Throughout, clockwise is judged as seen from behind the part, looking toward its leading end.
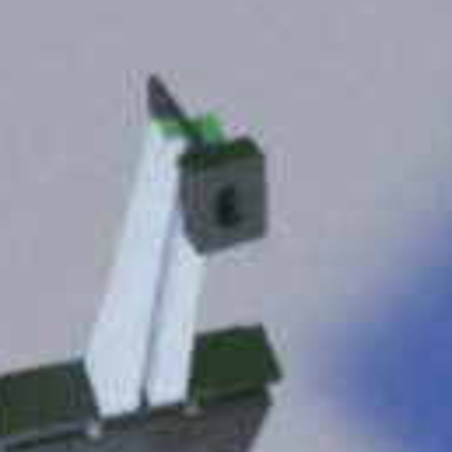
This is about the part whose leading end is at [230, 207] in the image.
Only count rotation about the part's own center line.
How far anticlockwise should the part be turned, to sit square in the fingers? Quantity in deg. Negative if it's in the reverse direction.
7
